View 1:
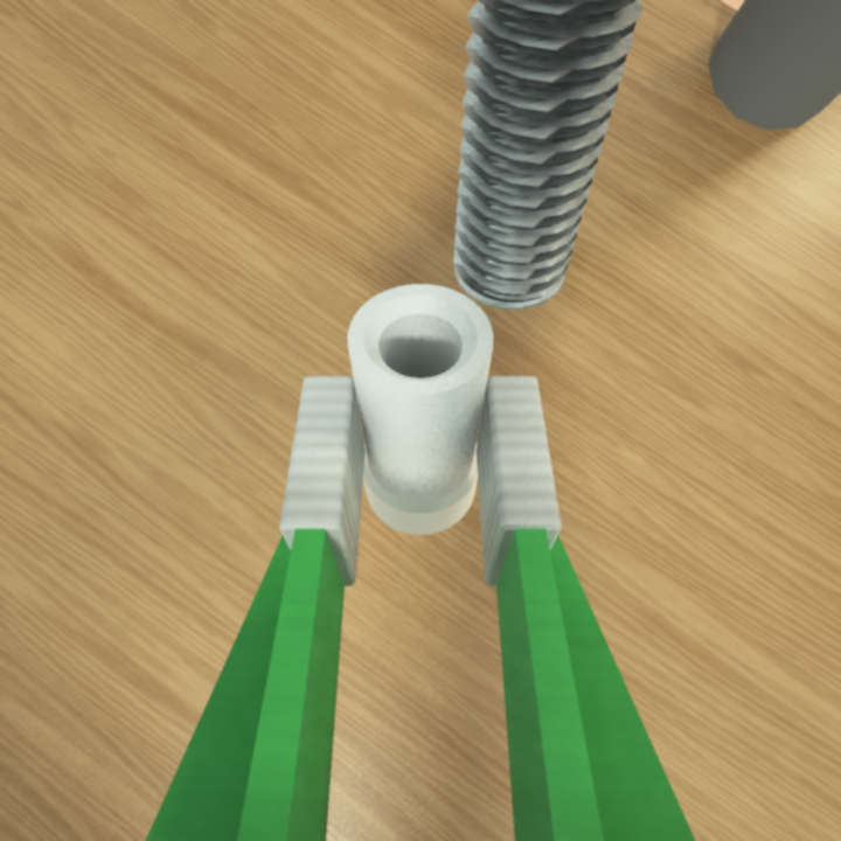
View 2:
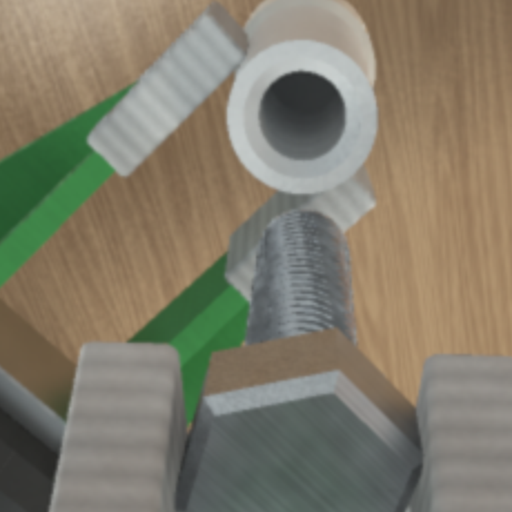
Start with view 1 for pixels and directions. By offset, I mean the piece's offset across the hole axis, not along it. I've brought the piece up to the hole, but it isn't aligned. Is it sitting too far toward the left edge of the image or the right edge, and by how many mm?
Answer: The right edge, 10 mm
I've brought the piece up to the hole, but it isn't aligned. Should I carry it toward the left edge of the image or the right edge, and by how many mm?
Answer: The left edge, 10 mm
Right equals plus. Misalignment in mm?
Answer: 10 mm
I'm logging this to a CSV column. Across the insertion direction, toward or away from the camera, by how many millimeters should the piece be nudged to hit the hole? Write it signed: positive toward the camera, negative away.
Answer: -7
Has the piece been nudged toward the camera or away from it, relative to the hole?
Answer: Toward it
